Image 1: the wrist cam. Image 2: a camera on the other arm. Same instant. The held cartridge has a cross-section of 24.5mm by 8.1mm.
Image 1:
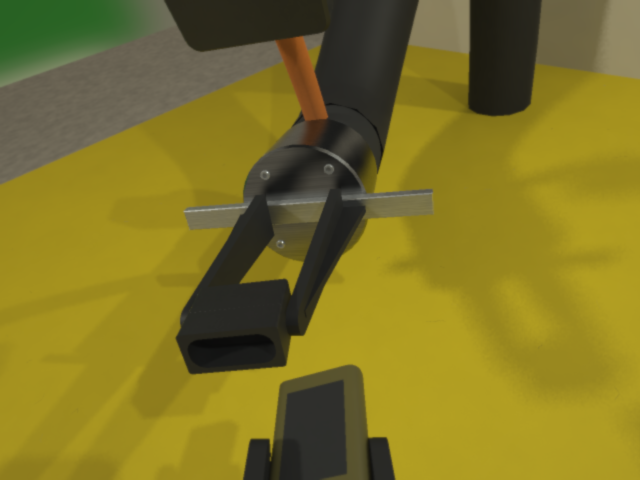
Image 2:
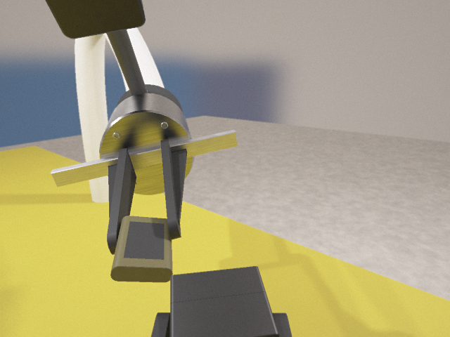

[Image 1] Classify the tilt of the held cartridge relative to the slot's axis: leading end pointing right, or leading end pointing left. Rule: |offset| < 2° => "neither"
left
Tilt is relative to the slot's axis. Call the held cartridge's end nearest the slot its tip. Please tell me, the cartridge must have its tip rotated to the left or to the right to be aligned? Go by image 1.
To the right.
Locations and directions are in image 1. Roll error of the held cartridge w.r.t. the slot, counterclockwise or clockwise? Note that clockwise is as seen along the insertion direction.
counterclockwise
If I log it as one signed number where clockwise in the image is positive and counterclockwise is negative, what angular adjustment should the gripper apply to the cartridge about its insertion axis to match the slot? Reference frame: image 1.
12°
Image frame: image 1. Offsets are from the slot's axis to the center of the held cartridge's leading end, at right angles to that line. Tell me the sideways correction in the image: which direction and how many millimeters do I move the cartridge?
Left, 28 mm
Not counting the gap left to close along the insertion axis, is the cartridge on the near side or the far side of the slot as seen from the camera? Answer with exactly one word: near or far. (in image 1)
near
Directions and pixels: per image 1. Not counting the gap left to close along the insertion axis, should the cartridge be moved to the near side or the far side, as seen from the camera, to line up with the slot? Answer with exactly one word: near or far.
far
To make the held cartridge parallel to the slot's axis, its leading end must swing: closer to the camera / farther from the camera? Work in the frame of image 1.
farther
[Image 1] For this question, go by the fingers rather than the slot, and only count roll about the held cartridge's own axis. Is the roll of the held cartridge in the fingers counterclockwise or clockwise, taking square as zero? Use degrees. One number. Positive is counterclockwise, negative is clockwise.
+21
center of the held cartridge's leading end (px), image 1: (320, 381)
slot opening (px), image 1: (231, 351)
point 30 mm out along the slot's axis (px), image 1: (204, 432)
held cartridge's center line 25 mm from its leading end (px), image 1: (319, 464)
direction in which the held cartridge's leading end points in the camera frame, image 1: [0.02, -0.52, 0.85]
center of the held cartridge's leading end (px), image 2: (142, 274)
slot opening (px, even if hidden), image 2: (215, 285)
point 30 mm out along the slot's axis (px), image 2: (207, 232)
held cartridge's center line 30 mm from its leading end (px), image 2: (146, 230)
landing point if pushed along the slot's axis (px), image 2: (139, 300)
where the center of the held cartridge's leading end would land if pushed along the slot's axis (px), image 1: (322, 352)
